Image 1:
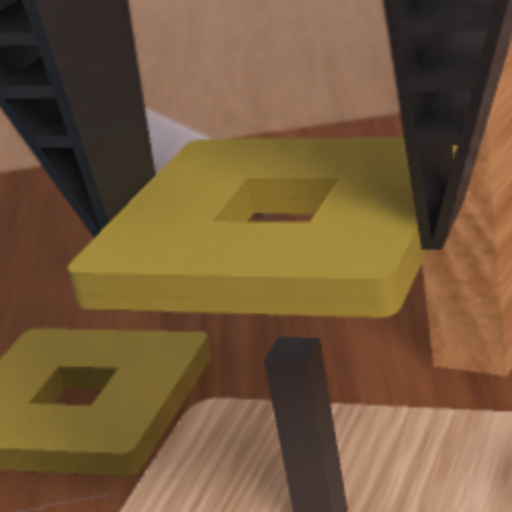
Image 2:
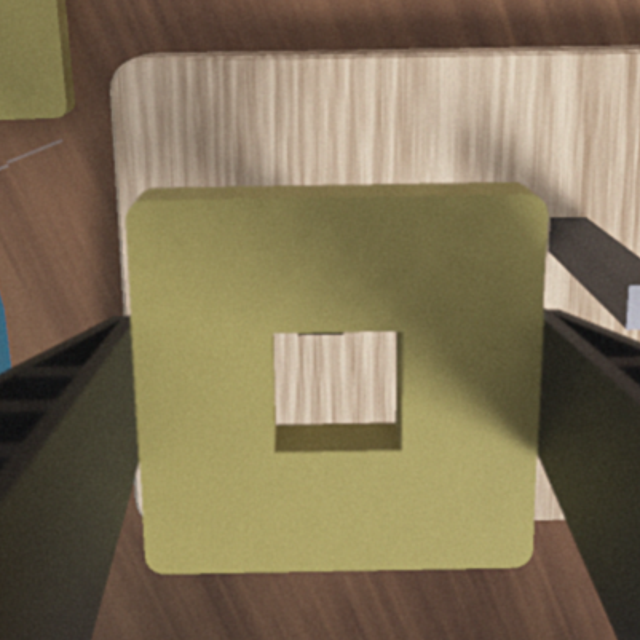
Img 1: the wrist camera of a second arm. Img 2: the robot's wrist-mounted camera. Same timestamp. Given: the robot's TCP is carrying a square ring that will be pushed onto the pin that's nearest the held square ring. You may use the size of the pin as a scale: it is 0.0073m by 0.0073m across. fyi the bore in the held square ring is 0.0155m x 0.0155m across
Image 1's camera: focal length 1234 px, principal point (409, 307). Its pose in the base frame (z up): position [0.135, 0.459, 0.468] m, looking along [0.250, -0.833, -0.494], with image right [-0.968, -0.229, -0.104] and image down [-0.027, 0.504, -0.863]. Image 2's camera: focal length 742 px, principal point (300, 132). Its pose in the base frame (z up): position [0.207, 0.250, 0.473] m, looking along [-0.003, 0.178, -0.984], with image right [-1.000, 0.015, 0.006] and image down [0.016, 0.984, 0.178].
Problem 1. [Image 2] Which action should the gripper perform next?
It's lined up and straight, so guide it straight on.
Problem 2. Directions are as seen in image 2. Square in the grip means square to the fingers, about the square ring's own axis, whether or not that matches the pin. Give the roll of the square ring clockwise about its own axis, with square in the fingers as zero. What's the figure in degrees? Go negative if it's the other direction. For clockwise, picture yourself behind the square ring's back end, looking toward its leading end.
0
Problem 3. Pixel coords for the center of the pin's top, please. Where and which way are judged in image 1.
(292, 349)
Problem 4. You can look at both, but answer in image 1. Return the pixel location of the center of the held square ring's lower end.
(283, 235)
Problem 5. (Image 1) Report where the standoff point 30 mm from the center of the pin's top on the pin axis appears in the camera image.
(262, 181)
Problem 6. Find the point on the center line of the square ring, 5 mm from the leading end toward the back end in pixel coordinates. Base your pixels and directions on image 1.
(278, 206)
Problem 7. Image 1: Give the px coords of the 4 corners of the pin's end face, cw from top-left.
(278, 336), (319, 338), (306, 362), (263, 360)
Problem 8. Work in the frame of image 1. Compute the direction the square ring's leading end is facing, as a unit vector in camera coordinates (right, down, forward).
[0.10, 0.86, 0.49]
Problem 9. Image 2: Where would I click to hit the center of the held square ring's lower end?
(335, 367)
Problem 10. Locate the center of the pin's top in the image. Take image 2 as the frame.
(320, 313)
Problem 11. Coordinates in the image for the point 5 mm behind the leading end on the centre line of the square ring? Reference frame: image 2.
(337, 387)
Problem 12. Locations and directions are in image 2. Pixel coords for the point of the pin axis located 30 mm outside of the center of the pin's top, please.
(329, 421)
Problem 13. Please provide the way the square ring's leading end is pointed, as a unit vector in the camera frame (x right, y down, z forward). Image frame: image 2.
[-0.01, -0.18, 0.98]
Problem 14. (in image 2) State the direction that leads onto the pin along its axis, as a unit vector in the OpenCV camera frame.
[-0.01, -0.18, 0.98]
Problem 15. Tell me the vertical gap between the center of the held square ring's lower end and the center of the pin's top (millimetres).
20 mm
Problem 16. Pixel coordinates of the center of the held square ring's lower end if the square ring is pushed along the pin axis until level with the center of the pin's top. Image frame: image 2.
(328, 304)
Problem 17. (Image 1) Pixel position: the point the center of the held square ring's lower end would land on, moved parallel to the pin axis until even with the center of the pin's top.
(302, 344)
